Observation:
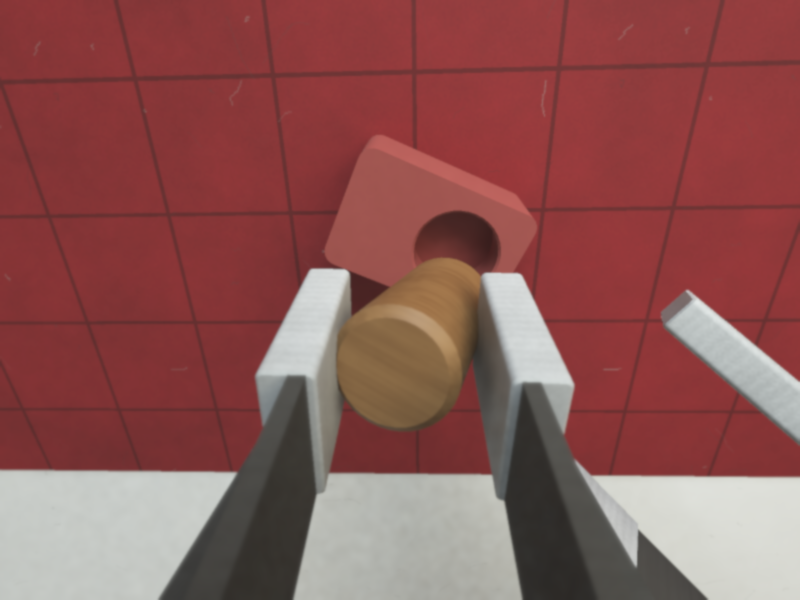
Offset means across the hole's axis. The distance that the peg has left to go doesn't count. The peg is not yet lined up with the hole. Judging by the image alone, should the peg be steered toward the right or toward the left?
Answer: Toward the right
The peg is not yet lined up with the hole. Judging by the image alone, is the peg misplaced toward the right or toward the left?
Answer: Toward the left
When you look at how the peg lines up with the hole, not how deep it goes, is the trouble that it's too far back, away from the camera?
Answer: Yes
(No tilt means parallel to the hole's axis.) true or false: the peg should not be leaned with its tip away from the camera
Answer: true
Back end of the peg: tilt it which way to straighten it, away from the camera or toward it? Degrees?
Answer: Away from the camera, 14°
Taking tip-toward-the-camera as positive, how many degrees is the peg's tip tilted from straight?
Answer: -14 degrees
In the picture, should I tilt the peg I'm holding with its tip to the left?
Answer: Yes
